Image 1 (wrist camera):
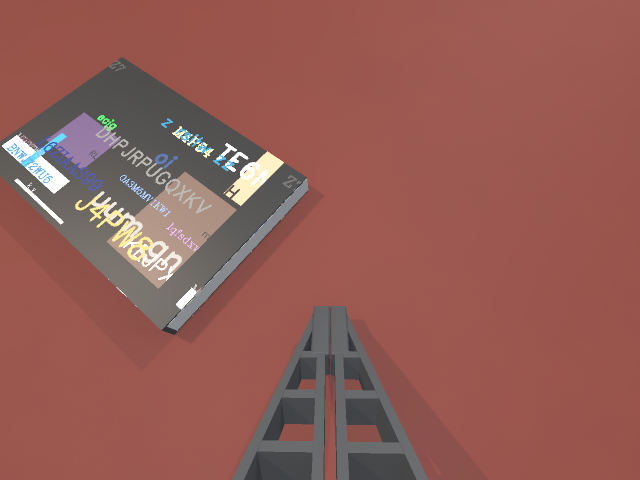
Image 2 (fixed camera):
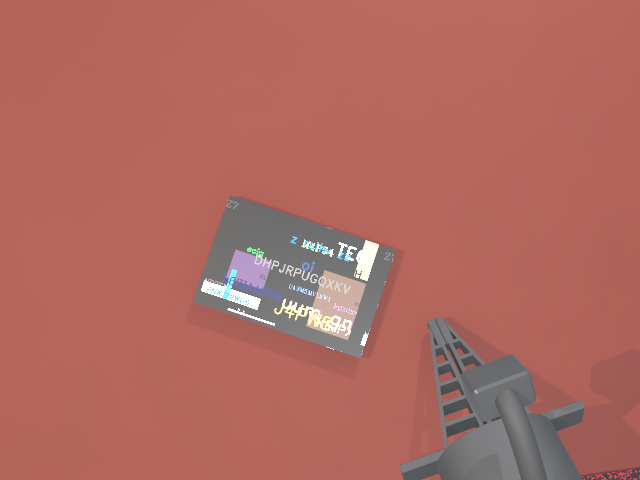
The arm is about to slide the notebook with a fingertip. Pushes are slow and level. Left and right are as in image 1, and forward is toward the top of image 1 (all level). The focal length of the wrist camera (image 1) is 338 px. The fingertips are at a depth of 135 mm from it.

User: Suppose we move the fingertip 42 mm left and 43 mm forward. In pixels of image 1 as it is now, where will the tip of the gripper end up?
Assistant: (236, 221)

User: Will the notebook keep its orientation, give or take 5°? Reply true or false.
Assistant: true
